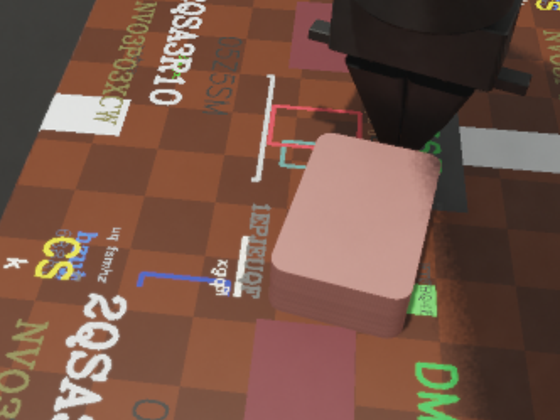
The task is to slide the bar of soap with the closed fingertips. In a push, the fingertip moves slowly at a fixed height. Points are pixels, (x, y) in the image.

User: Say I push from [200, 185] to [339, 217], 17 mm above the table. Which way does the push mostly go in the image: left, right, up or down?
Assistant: right

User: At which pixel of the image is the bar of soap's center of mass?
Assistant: [357, 229]

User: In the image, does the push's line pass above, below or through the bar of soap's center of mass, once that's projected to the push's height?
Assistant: Through it

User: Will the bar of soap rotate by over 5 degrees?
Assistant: No
